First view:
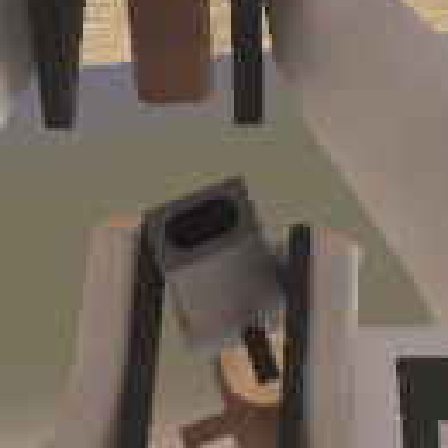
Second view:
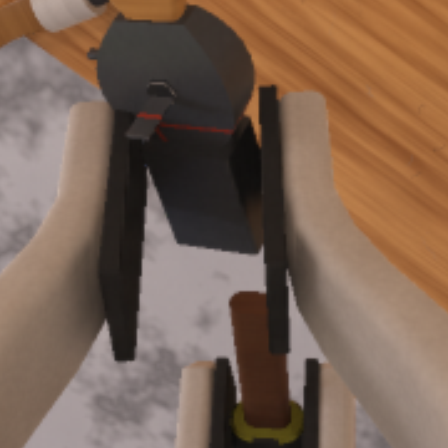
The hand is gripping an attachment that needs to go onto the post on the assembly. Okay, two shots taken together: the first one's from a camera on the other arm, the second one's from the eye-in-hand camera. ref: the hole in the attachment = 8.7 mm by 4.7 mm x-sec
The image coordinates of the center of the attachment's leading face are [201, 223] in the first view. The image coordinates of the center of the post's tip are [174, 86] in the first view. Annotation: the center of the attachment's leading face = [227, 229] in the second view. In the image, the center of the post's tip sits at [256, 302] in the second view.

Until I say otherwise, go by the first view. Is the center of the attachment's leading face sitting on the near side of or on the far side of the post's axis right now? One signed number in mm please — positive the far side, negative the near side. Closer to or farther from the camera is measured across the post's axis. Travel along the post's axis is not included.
-4.2

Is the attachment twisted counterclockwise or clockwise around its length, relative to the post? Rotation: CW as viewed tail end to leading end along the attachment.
clockwise

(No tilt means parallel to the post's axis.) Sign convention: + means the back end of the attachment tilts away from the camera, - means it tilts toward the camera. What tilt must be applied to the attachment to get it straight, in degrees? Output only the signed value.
-4

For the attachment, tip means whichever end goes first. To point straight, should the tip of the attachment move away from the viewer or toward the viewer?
away

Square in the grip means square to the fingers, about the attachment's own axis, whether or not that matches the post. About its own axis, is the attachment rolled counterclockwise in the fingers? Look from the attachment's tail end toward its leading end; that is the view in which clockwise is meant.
no
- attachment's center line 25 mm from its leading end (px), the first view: [240, 297]
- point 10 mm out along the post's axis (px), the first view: [178, 135]
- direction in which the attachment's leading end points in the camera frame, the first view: [-0.16, -0.56, -0.81]
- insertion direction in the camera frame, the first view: [0.00, -0.64, -0.77]
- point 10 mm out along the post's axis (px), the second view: [251, 262]
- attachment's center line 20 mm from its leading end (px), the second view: [189, 116]
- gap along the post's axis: 22.7 mm
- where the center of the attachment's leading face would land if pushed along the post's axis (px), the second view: [239, 325]
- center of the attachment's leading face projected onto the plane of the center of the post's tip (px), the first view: [195, 120]
